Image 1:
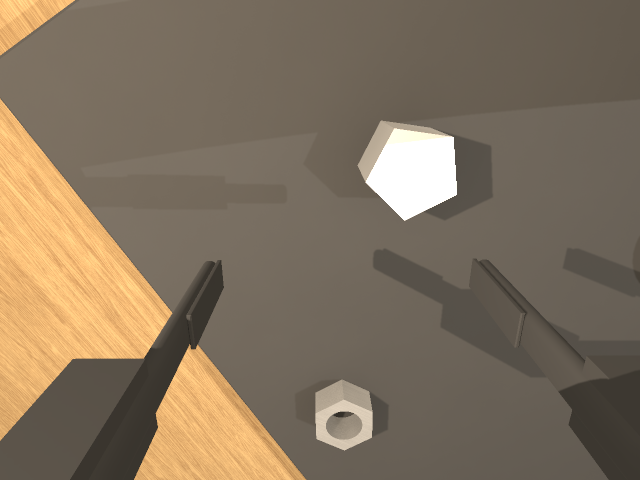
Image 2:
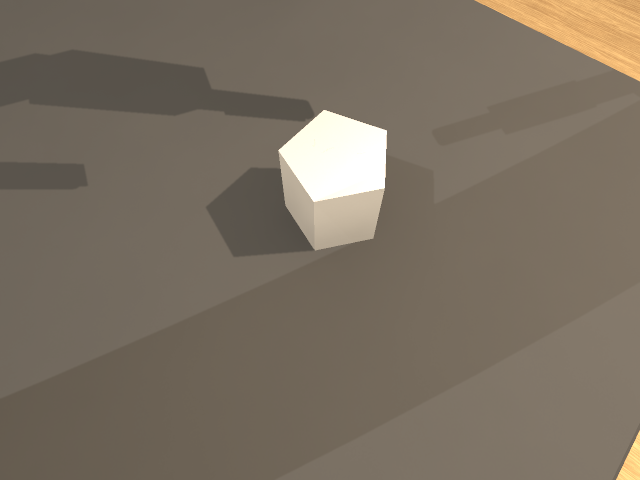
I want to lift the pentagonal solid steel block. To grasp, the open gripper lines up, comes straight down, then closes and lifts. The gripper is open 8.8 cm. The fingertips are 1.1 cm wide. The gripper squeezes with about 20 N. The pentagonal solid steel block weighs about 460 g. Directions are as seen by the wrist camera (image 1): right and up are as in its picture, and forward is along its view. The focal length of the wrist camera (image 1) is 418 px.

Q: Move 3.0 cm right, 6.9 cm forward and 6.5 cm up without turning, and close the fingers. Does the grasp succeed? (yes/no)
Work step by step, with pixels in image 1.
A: Open fingertips: (310, 137) and (479, 137)
Their height above the table: 2.0 cm
Way in: clear.
The fingers overlap it by 2.4 cm from their tips.
Width at the pads: 3.4 cm
Once gripped, the pads press on it about 20° from head-on.
Weight: about 460 g
Center of mass: (405, 165), 1.5 cm horizontally from the middle of where it's gripped
The pads can hold that.
Answer: yes

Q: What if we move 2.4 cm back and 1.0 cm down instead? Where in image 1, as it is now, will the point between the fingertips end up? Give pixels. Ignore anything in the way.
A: (351, 313)

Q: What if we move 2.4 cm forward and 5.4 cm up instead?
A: (343, 137)
